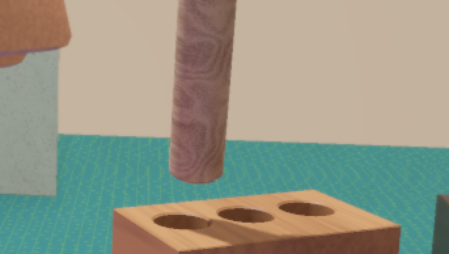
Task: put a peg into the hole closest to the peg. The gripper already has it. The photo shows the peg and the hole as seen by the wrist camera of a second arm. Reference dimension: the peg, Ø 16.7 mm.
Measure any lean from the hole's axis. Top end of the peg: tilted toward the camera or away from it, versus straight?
Toward
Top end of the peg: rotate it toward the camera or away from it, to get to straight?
Away
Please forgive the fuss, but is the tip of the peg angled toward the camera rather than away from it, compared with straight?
No
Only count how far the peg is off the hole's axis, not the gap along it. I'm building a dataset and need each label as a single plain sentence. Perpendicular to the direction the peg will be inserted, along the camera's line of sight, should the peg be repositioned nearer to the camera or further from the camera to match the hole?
It should be repositioned further from the camera.
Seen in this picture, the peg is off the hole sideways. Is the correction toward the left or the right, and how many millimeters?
Toward the left, 4 mm
